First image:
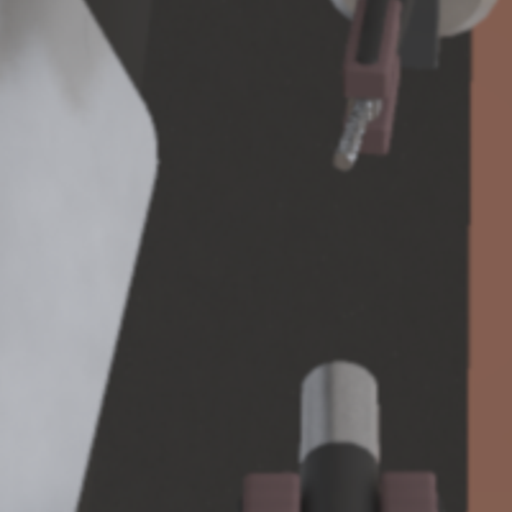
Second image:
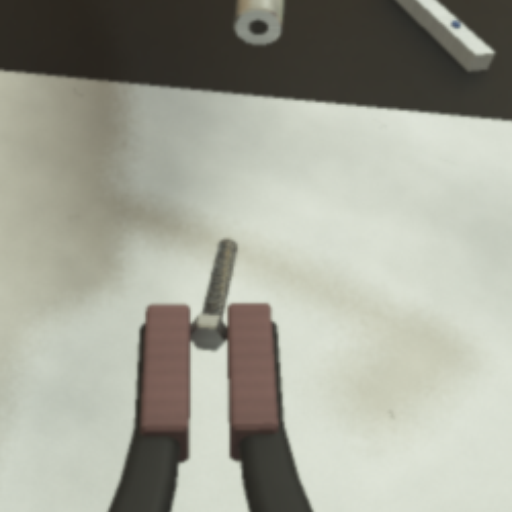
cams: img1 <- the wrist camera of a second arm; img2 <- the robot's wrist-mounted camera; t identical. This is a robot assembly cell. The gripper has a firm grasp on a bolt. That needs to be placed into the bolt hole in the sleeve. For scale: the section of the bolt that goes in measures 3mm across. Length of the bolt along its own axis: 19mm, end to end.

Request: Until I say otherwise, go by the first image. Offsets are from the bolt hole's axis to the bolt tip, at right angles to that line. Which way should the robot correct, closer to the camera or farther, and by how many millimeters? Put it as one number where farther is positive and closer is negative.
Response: -2.6 mm
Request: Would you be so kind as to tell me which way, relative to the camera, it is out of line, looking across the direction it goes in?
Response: Away from the camera
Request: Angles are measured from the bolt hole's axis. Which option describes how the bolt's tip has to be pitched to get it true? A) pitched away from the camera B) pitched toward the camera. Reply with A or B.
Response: A
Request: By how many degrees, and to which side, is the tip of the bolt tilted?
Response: 11° to the left
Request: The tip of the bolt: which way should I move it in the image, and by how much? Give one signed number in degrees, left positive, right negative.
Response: -11°
